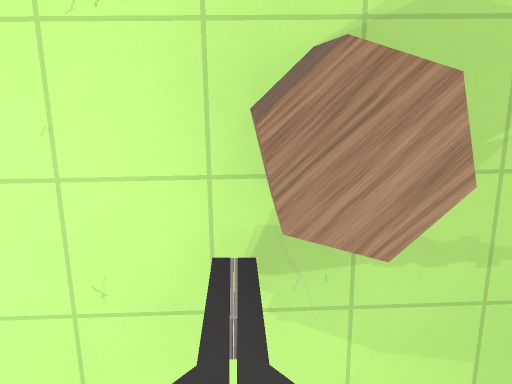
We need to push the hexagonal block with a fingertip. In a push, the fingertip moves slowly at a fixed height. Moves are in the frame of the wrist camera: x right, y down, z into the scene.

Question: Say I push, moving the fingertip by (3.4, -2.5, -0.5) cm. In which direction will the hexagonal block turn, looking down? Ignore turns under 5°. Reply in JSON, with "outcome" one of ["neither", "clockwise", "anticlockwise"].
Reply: {"outcome": "anticlockwise"}
